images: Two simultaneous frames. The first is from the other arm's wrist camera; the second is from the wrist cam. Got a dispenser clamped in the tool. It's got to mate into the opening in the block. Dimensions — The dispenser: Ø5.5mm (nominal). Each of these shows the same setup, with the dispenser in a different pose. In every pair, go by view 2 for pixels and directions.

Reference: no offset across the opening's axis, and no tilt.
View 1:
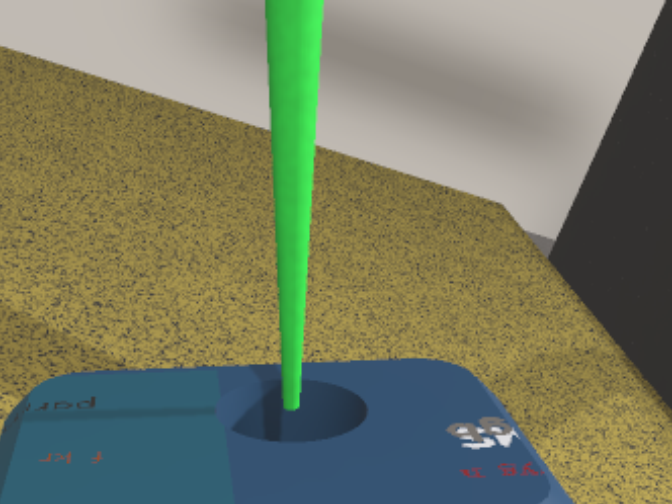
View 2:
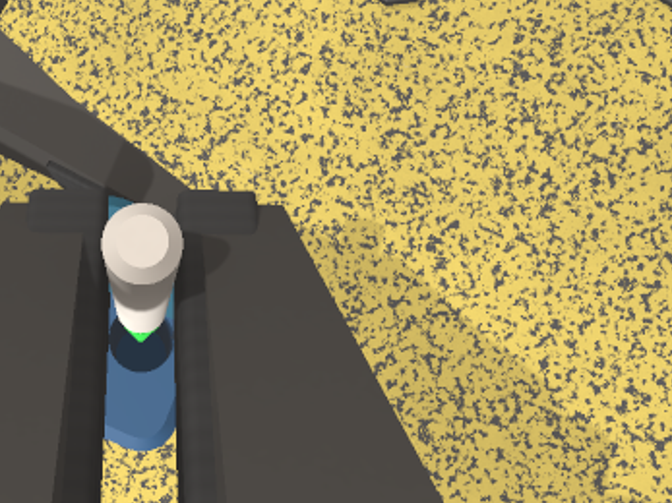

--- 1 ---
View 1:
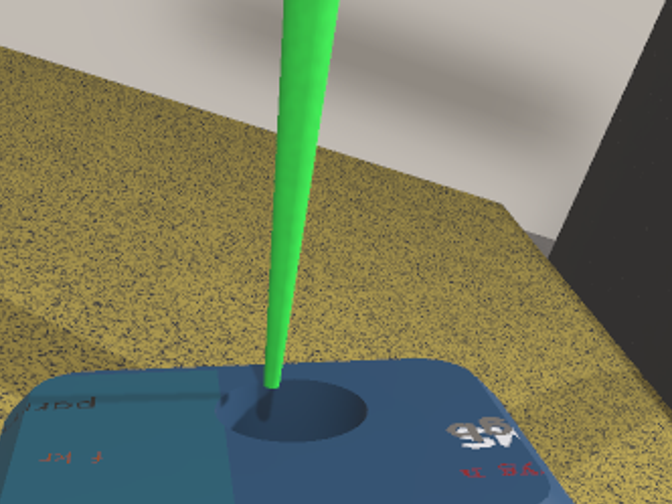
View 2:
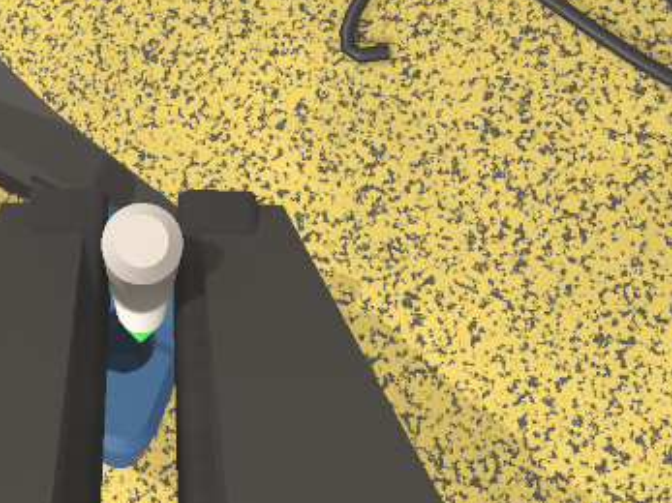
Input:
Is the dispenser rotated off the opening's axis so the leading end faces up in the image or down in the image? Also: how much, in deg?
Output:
5.6° up

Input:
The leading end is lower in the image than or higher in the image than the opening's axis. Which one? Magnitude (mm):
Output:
0.0 mm

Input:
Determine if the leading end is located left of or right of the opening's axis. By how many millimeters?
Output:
2.8 mm right
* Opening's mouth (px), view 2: [123, 339]

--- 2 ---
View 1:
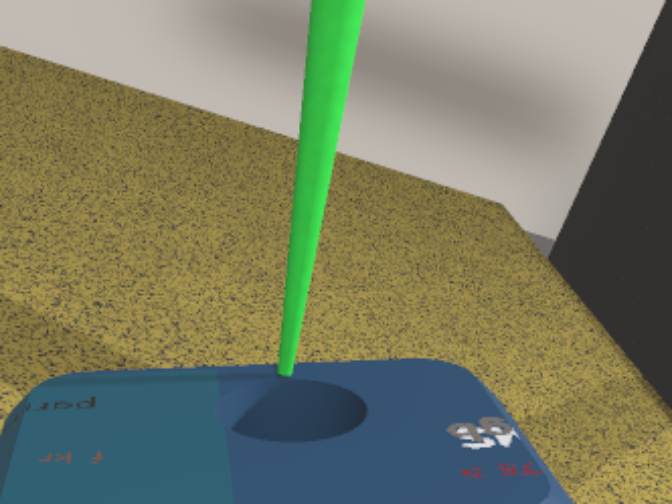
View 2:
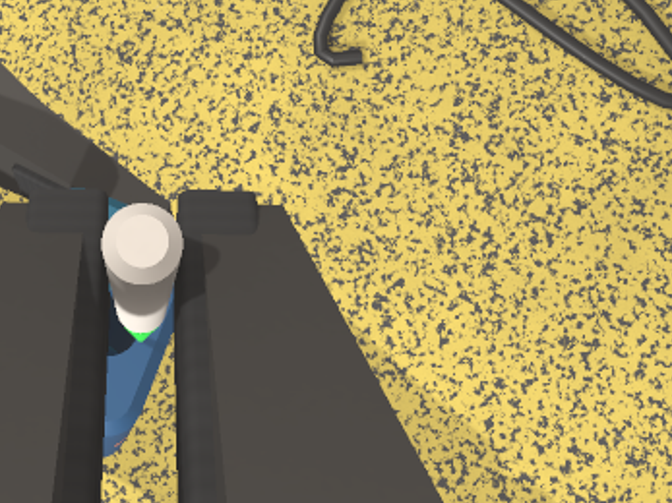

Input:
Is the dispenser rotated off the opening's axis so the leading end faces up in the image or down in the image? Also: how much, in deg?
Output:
6.4° up

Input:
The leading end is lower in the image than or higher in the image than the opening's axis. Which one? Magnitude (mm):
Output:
2.4 mm lower

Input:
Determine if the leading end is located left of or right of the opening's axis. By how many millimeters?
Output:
5.4 mm right
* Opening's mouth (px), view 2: [107, 322]

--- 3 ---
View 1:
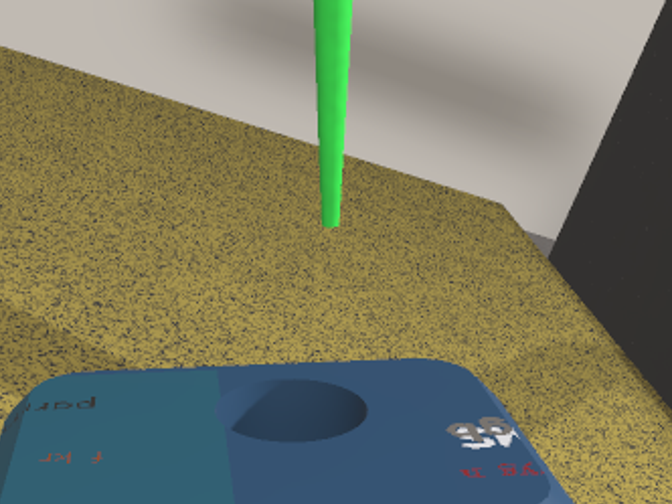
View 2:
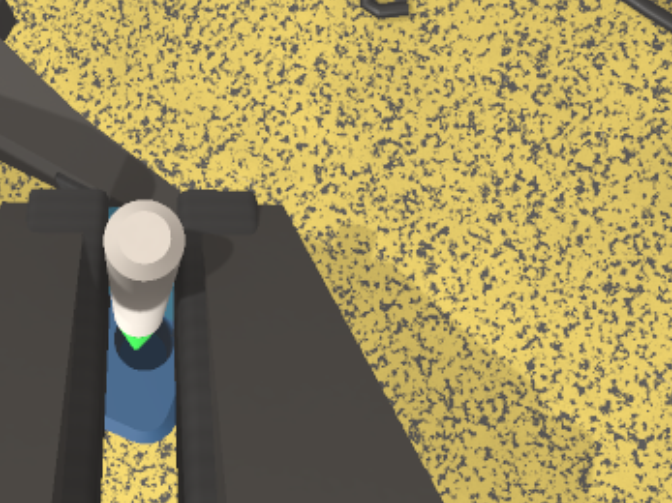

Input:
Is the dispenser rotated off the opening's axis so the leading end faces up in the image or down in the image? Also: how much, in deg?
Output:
0.6° down

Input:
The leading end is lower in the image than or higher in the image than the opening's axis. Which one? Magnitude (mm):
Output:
1.9 mm lower

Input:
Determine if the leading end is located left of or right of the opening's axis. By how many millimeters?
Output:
1.4 mm left
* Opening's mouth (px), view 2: [144, 339]

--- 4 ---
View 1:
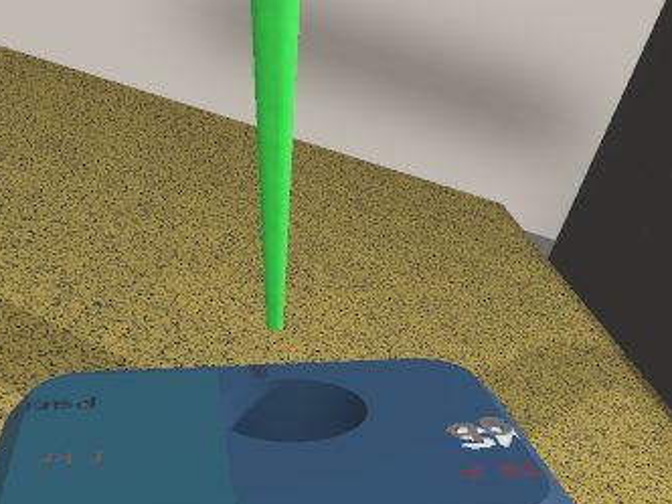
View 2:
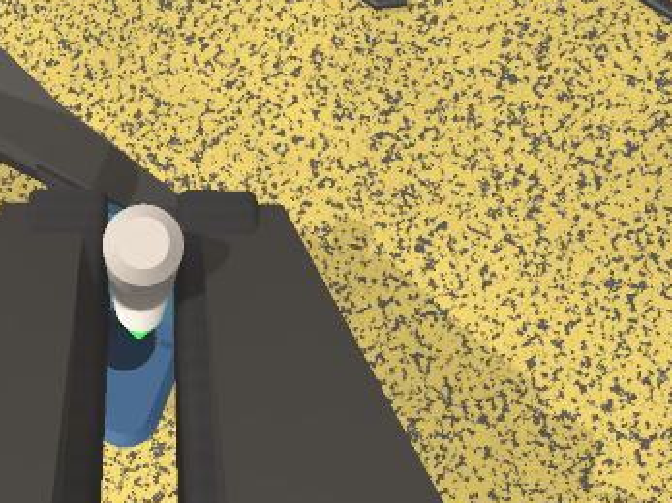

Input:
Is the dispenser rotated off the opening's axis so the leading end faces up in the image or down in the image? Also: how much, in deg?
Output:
0.3° up

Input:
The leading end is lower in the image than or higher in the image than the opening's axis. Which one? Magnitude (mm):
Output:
0.0 mm

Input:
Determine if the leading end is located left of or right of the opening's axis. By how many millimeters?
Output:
2.4 mm right
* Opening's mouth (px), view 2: [124, 337]
